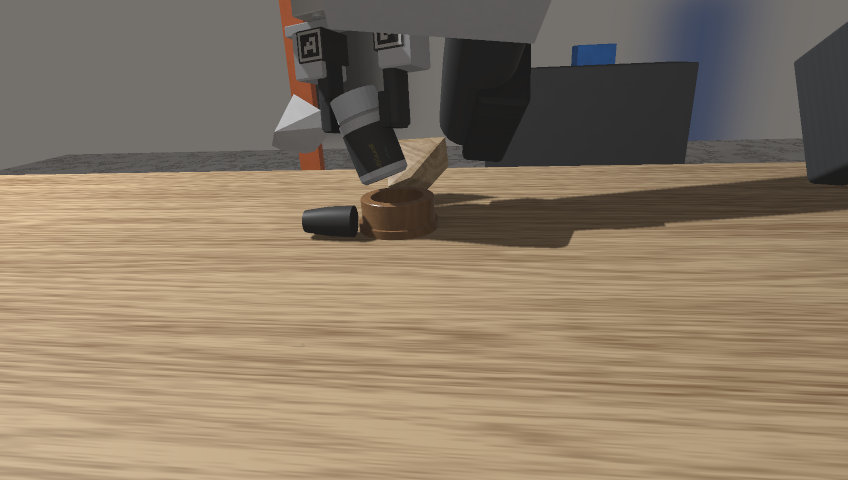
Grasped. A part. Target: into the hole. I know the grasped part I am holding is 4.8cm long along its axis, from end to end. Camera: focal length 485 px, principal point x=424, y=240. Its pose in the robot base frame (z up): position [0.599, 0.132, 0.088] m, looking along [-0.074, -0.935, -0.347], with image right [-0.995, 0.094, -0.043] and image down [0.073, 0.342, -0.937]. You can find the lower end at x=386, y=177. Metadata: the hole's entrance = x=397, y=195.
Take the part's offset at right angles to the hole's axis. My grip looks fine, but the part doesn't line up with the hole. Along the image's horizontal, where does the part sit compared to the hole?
To the left of it.
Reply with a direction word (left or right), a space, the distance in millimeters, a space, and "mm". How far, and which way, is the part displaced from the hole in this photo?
left 5.5 mm
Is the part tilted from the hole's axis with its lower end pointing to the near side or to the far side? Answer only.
Near side
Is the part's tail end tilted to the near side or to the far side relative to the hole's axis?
Far side
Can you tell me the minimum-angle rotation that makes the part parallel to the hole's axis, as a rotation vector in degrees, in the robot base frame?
[-14, -18, 0]
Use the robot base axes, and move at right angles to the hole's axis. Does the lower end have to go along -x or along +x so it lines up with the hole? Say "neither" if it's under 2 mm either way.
-x
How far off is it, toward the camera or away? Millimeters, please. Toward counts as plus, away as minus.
-3.7 mm
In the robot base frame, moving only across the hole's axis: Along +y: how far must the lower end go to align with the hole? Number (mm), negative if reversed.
+3.8
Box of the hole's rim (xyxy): [370, 188, 423, 203]
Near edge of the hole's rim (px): x=398, y=202
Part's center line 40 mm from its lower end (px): x=358, y=108
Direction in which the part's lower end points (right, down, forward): [0.37, 0.92, 0.13]
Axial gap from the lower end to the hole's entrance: 9.7 mm
